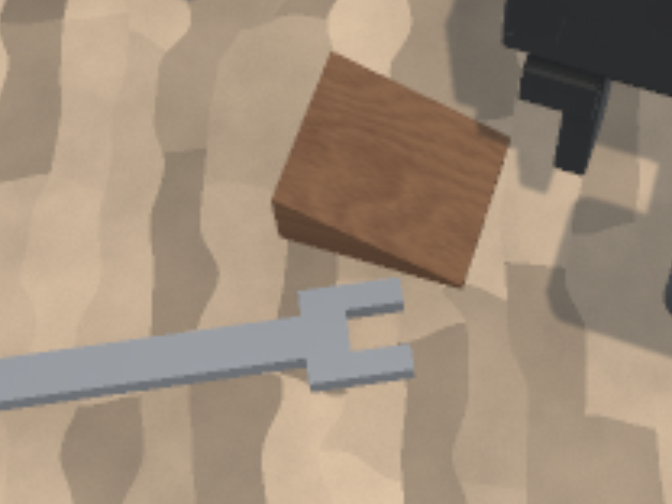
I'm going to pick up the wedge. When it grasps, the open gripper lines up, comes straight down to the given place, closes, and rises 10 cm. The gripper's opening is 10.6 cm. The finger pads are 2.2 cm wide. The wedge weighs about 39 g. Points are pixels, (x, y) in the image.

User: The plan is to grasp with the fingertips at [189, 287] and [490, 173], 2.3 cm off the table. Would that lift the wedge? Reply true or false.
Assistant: false
